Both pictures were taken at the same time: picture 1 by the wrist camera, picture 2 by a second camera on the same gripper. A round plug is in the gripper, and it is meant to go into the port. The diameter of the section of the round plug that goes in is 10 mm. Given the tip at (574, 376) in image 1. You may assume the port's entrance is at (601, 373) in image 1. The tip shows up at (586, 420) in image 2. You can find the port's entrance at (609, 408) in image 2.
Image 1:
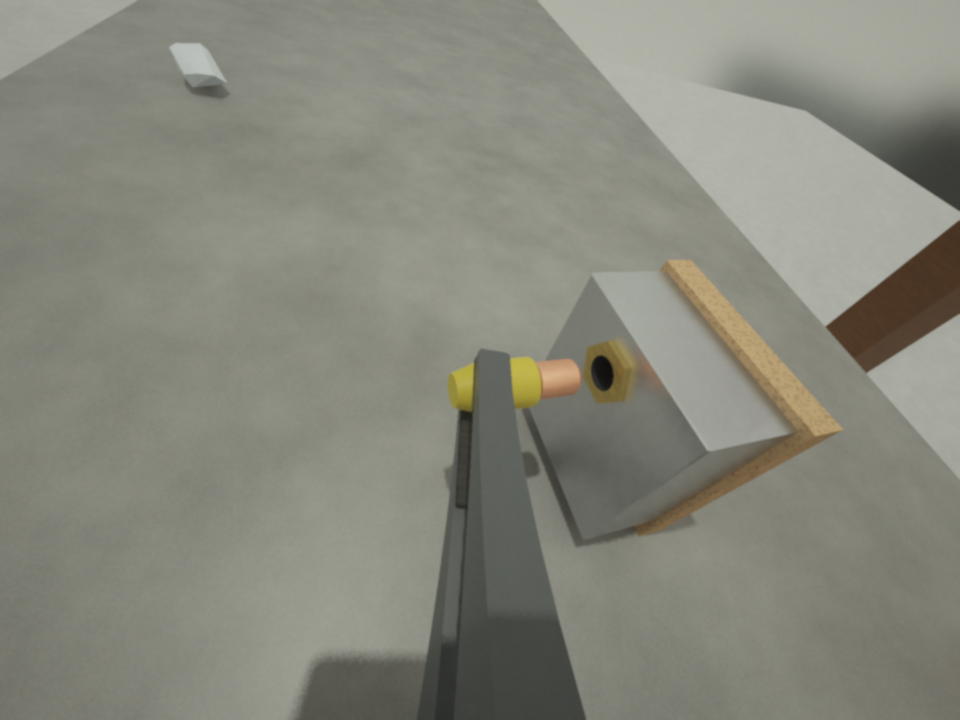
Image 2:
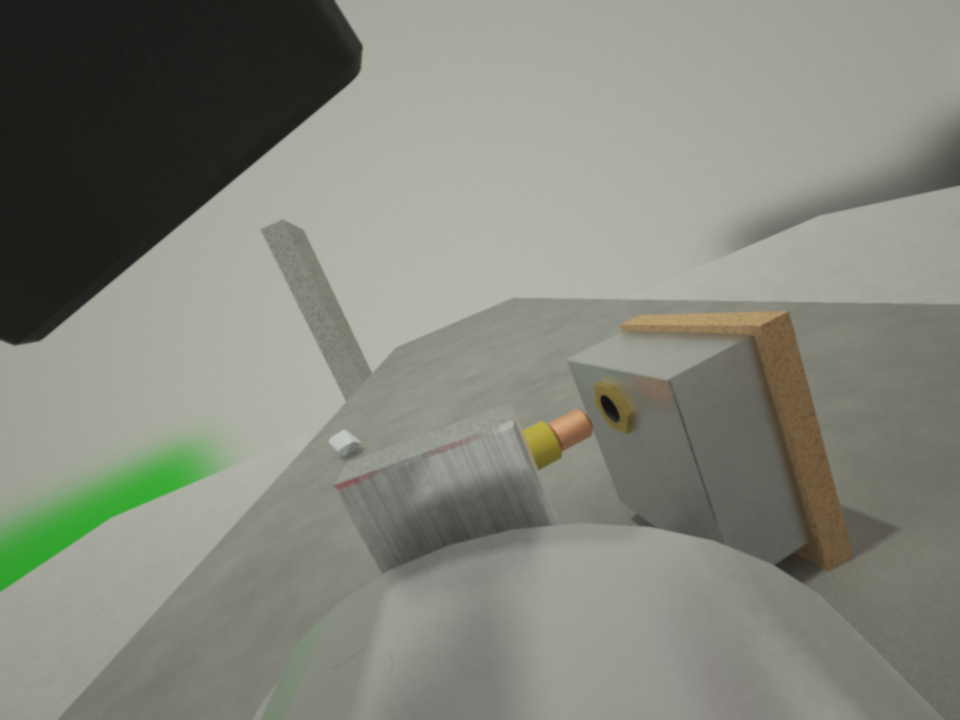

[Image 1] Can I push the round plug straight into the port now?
Yes. It's lined up and straight, so slide it straight in.
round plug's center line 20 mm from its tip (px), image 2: (534, 448)
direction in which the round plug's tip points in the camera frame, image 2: [0.89, -0.41, 0.19]
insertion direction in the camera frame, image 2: [0.89, -0.41, 0.19]
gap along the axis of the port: 9.3 mm
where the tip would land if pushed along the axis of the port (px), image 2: (609, 408)
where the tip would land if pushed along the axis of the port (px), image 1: (602, 373)
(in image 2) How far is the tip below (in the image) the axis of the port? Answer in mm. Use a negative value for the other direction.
0.0
